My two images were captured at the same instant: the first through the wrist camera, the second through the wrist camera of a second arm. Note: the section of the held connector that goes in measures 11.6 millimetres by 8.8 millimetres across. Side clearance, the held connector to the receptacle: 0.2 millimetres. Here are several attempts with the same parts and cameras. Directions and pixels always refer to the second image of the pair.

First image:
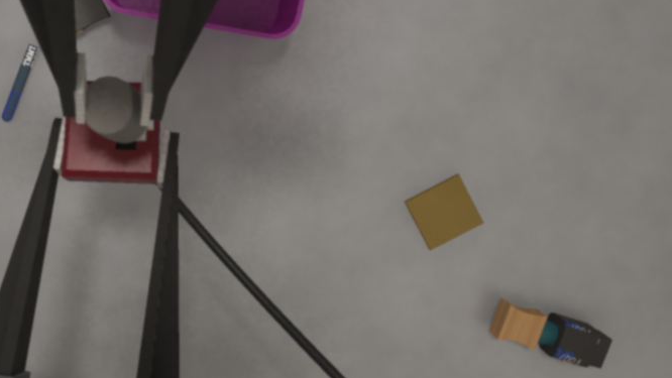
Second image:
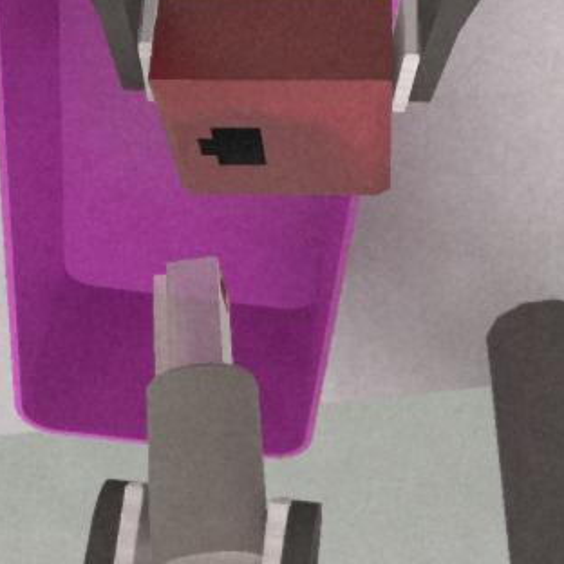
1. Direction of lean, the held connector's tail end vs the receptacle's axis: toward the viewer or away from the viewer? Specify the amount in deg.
toward, 6°
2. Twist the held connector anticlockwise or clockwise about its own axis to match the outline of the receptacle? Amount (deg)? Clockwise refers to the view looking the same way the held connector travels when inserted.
clockwise, 1°
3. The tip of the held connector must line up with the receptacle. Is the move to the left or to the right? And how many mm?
right, 4.2 mm

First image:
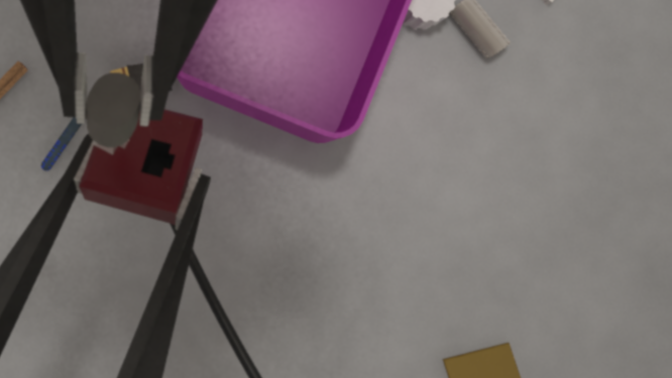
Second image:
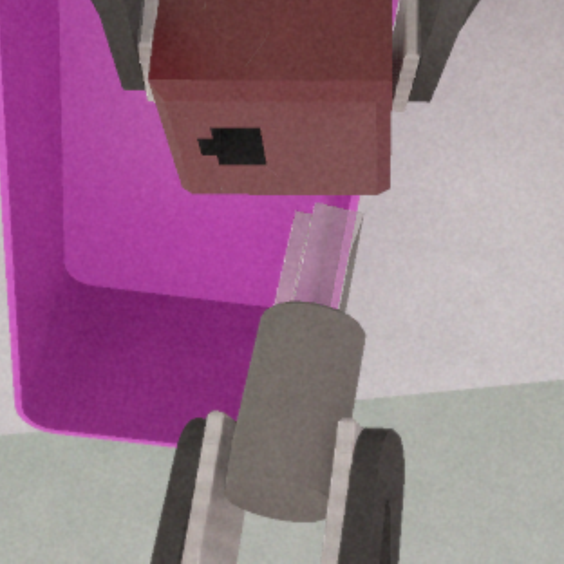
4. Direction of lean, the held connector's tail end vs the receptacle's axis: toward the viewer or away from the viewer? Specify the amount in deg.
toward, 6°
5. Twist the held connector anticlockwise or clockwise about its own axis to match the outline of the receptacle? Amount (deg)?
anticlockwise, 10°
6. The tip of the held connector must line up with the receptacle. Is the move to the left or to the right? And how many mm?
left, 13.5 mm

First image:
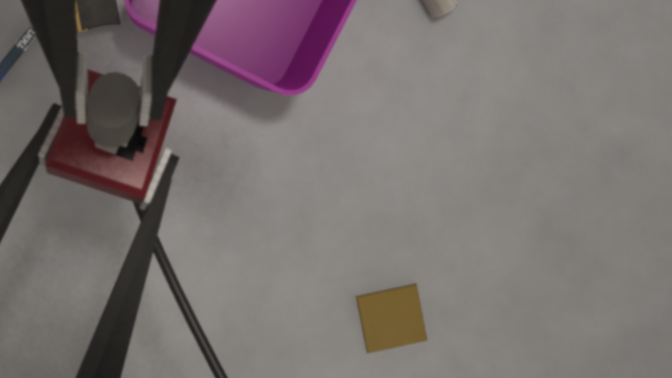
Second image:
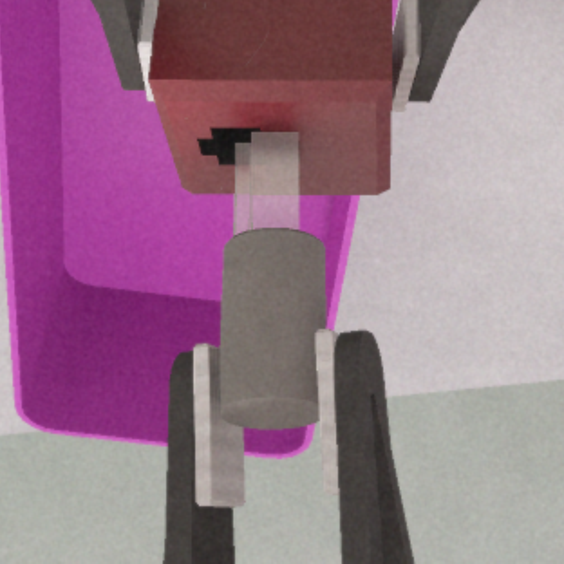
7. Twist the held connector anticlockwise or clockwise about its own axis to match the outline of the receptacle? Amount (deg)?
anticlockwise, 3°
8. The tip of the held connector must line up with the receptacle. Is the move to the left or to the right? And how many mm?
left, 5.2 mm

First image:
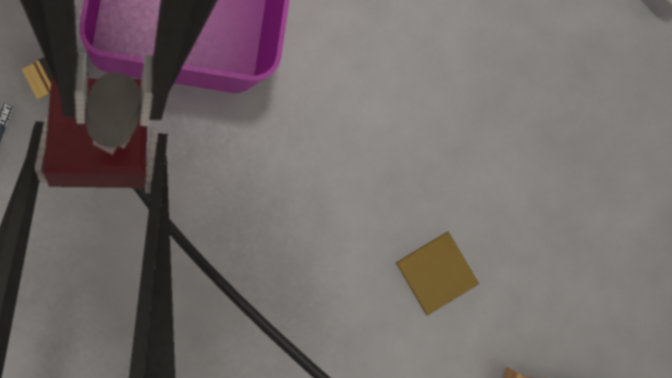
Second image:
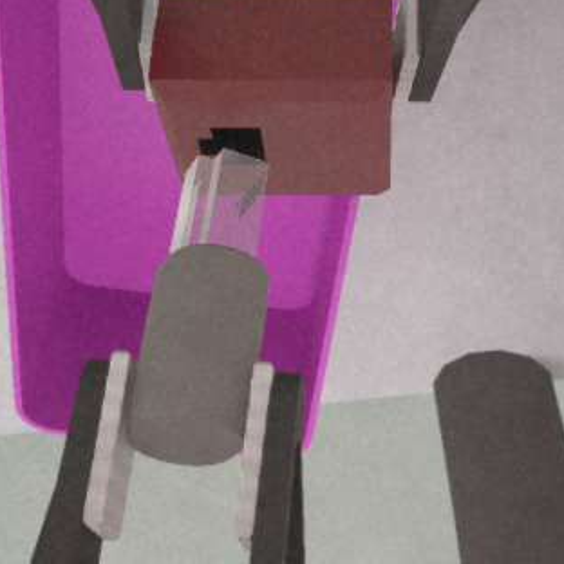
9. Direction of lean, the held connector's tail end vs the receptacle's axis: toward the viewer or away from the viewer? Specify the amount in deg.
toward, 8°
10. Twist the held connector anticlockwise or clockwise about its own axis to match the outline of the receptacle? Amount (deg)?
anticlockwise, 27°
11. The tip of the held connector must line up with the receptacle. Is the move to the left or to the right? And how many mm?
right, 0.9 mm

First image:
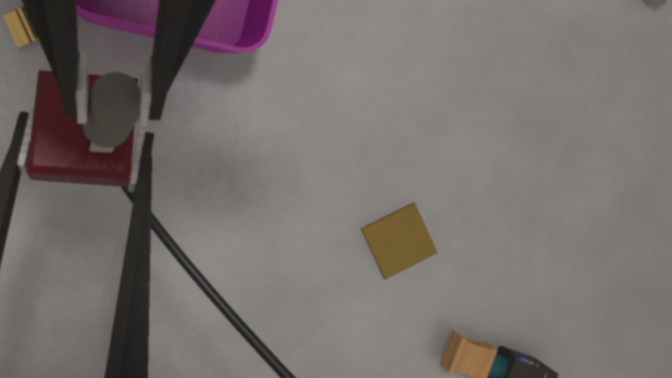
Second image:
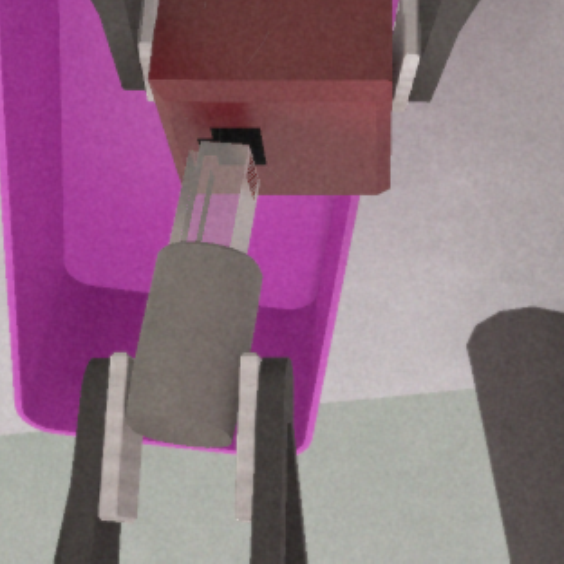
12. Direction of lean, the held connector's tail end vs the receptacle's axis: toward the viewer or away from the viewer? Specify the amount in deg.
away, 2°
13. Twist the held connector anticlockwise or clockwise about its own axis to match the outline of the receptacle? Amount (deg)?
clockwise, 2°
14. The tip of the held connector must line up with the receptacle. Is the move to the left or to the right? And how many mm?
right, 0.9 mm

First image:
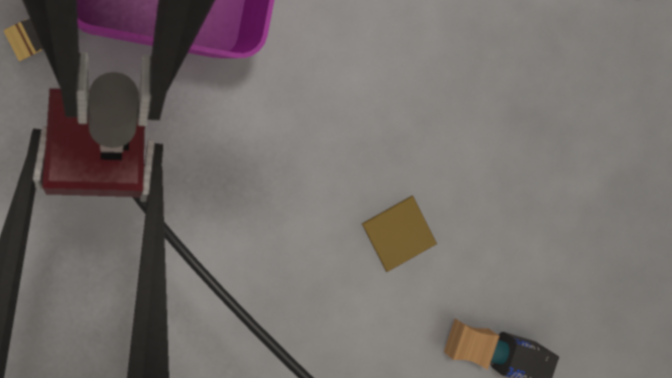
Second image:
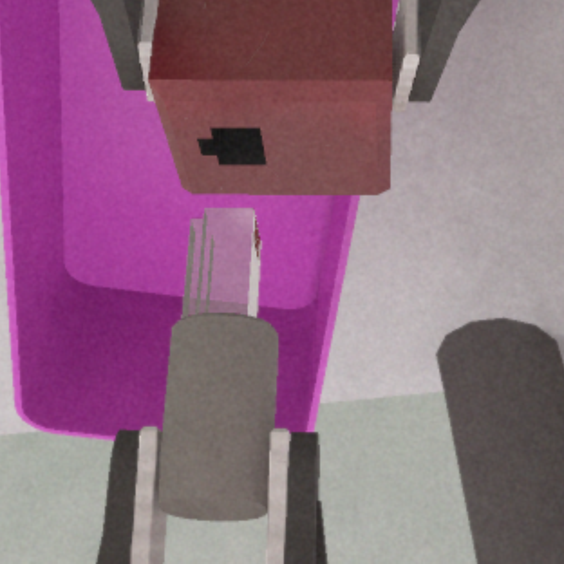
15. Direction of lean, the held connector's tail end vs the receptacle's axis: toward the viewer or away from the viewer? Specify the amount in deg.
0°
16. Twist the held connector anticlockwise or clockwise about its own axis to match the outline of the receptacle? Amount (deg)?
0°
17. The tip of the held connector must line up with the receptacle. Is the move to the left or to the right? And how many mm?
0.0 mm
